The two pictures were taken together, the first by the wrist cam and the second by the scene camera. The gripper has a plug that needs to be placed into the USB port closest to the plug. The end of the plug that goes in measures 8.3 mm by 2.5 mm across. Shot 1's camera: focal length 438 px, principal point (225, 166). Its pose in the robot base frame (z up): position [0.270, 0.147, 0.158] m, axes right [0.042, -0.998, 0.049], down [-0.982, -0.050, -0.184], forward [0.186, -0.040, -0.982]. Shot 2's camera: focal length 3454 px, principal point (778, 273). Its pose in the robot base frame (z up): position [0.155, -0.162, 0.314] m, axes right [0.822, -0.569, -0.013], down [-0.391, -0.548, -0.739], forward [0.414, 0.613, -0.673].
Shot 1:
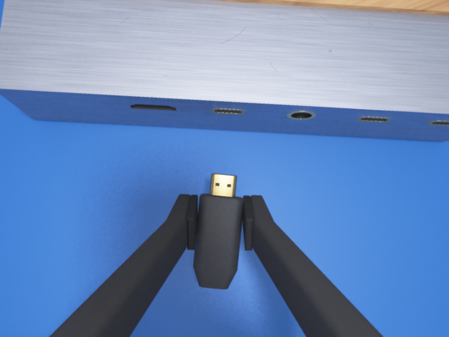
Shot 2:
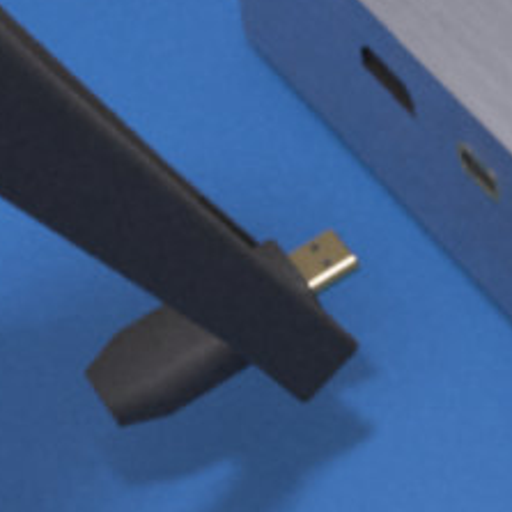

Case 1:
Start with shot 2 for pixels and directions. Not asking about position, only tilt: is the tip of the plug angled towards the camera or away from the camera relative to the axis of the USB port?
towards
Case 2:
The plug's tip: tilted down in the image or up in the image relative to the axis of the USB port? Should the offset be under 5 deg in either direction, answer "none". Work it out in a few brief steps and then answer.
Tip at (346, 248)
30 mm back along its center line: (143, 373)
If it were straight, that would be at (134, 342)
The difference has a component of 32.8 px down in the image
At about 8.03 px/mm, that's 32.8 / 8.03 = 4.1 mm
Its back end leans asin(4.1 / 30) = 8° that way, so its tip points up in the image
Answer: up
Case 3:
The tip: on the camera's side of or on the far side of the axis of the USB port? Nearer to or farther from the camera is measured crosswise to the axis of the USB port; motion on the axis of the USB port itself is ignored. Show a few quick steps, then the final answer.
Shot 2: tip at (346, 248), USB port at (478, 172)
Shot 1: tip at (224, 174), USB port at (227, 111)
Let g be the gap along the axis, d the offset away from shot 2's camera, and s the offset downward in shot 2
s ≈ 2.1 mm
In shot 2 it looks 19.3 mm out along the axis: 0.94 g + 0.35 d = 19.3
In shot 1 it looks -0.3 mm across the axis (right is positive): -0.75 d + 0.66 s = -0.3
Solving: g = 19.7 mm, d = 2.2 mm
Answer: far side
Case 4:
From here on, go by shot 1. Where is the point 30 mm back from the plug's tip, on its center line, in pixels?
(215, 267)
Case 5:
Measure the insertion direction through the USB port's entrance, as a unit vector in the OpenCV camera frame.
[0.04, -0.98, 0.19]
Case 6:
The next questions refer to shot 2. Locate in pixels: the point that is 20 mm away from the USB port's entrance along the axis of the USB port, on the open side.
(343, 231)
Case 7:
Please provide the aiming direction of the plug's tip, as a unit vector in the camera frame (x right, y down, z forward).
[0.82, -0.53, 0.22]
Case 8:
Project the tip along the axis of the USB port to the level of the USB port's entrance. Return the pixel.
(479, 188)
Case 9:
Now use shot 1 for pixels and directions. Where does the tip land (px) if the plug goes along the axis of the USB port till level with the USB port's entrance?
(226, 114)
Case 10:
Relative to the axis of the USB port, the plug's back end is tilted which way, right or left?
left
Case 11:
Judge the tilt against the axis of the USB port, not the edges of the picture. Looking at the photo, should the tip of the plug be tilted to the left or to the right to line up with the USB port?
To the left.
